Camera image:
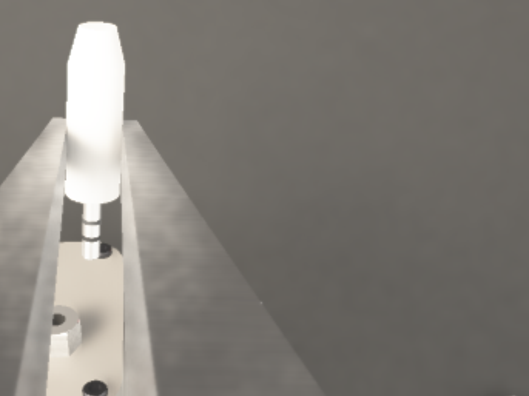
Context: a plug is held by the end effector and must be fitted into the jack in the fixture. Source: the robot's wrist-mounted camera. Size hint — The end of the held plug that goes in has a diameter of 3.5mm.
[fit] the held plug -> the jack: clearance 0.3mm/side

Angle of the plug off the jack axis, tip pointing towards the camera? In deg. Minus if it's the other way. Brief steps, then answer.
If it were straight, the plug would be seen about 55° from end-on
It's seen about 62° from end-on
Its tail end leans 62 - 55 = 7° away from the camera, so its tip points towards the camera
Answer: 7
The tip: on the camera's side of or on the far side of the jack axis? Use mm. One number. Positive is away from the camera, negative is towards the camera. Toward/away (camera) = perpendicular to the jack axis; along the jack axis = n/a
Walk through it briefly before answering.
Tip at (90, 257), jack at (56, 319)
Gap along the axis ≈ 20.5 mm
Pushed straight in, it lands at (97, 338)
Its miss has a component of 23.2 px towards the camera
Scale that way ≈ 3.11 px/mm
Offset = 23.2 / 3.11 = 7.5 mm
Answer: -7.5
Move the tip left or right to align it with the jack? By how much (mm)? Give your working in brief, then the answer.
Tip at (90, 257), jack at (56, 319)
Gap along the axis ≈ 20.5 mm
Pushed straight in, it lands at (97, 338)
Its miss has a component of 39.4 px right
Scale that way ≈ 4.73 px/mm
Offset = 39.4 / 4.73 = 8.3 mm
Answer: left, 8.3 mm
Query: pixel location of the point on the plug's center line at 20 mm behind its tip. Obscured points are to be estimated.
(93, 163)
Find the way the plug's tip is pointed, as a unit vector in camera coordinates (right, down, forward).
[-0.03, 0.94, 0.33]
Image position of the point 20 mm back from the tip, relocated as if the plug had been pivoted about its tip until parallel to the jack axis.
(82, 169)
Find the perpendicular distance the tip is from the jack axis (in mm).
11.2 mm
